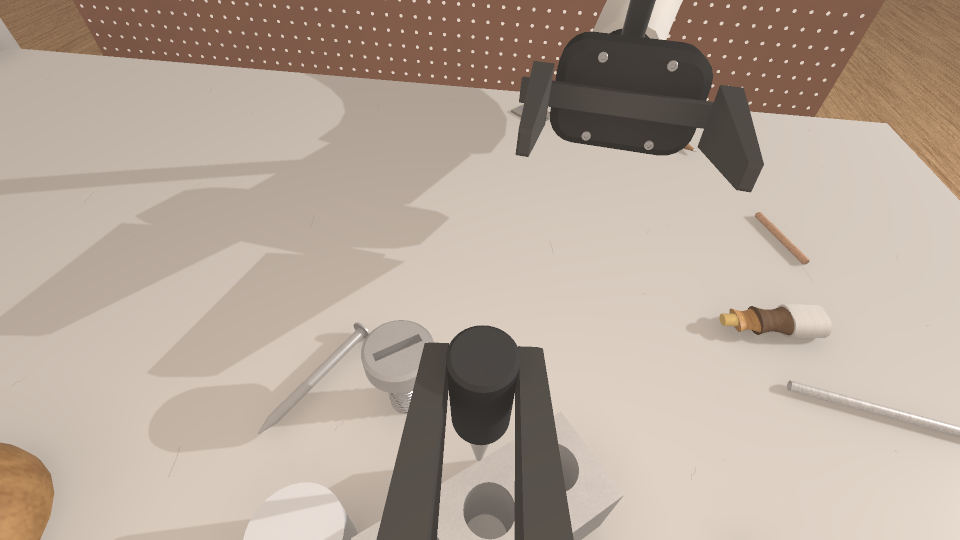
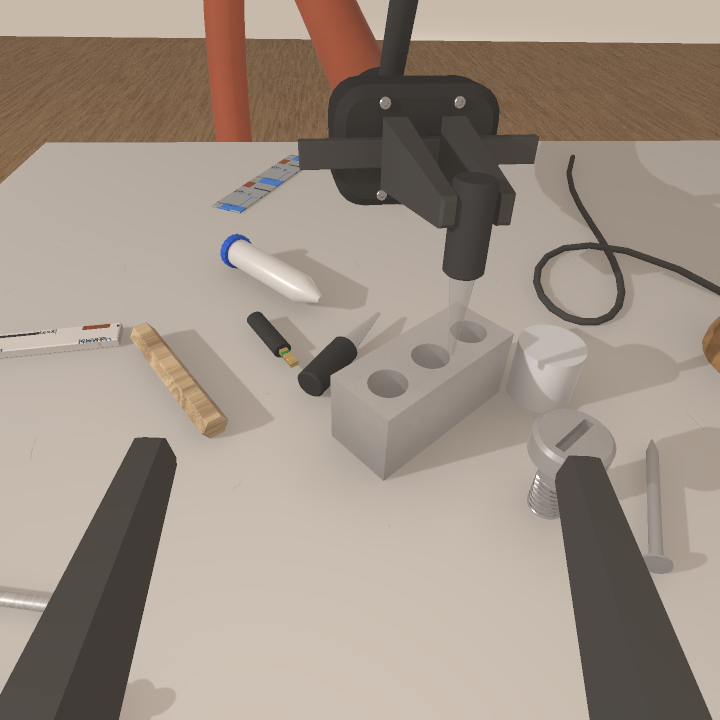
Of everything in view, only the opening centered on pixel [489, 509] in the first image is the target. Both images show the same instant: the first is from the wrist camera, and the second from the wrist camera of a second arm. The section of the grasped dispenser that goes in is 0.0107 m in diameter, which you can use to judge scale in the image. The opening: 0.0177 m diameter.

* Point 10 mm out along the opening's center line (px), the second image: [432, 338]
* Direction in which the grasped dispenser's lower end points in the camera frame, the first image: [-0.01, 0.62, 0.79]
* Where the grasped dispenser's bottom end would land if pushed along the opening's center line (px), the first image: [478, 469]
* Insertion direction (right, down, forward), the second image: [-0.02, 0.75, 0.66]
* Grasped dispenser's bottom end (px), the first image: [479, 457]
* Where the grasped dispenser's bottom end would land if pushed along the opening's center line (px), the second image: [447, 373]
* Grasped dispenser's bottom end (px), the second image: [451, 354]
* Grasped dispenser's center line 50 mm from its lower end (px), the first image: [481, 398]
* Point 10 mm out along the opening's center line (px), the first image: [490, 500]
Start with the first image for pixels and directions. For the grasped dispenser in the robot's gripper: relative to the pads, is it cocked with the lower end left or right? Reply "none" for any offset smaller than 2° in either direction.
none
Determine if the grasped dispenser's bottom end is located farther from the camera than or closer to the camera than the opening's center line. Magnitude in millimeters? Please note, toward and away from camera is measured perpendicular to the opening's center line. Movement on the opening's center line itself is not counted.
Farther, 12 mm
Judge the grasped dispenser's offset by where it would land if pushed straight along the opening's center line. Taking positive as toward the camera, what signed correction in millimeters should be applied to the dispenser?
+12 mm
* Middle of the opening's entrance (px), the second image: [430, 355]
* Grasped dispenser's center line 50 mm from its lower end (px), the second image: [467, 242]
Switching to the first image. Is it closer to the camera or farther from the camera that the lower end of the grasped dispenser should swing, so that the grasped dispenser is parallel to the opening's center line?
Closer
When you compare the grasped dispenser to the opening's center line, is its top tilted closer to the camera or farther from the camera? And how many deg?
Closer, 5°
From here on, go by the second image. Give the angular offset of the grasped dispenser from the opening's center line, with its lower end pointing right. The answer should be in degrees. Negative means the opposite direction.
1
